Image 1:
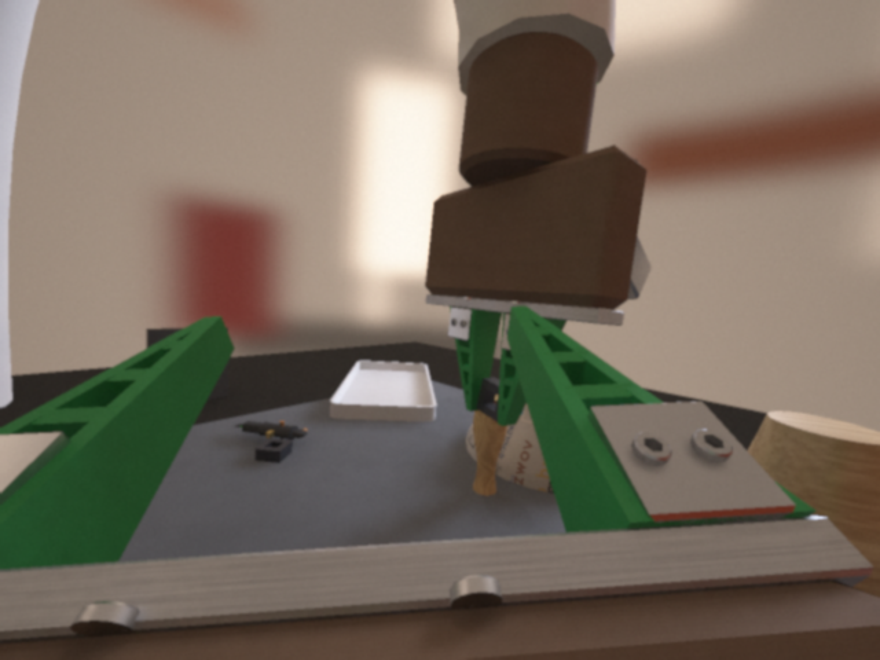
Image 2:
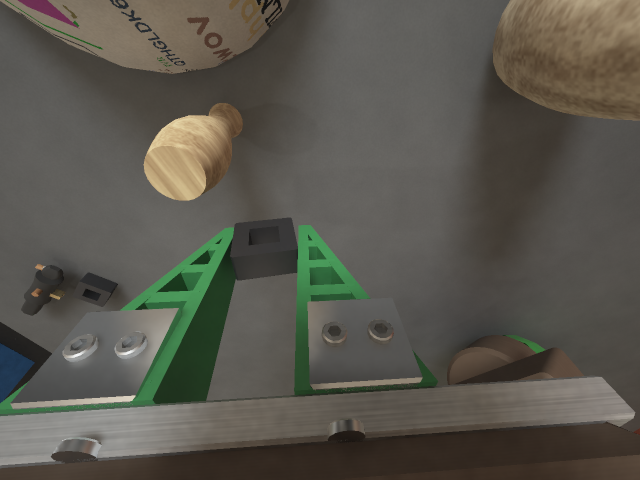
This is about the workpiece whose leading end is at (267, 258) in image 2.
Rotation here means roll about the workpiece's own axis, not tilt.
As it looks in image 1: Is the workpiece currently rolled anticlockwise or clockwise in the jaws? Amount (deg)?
8° clockwise
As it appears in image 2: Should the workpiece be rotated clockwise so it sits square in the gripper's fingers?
Yes
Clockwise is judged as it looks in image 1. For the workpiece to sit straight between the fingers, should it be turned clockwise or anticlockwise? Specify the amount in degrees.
8° anticlockwise
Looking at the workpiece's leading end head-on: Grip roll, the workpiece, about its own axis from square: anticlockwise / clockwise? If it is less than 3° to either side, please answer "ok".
Clockwise
